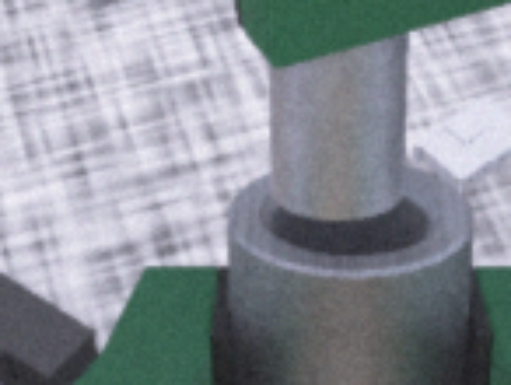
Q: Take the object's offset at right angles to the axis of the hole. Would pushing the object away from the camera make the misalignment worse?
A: No
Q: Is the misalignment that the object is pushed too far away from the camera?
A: No
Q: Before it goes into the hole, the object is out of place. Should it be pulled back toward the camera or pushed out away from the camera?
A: Pushed out
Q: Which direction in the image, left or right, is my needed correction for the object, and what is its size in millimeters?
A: Right, 1 mm
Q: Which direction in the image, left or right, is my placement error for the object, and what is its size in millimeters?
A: Left, 1 mm
